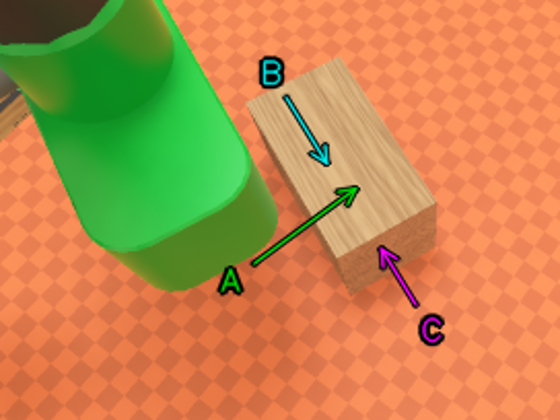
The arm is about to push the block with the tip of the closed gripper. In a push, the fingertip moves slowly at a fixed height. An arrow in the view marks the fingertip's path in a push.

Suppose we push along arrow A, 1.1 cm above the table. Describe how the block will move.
It slides along with almost no turn.

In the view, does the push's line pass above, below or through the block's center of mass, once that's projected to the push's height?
Through it

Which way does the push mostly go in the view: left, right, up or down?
right
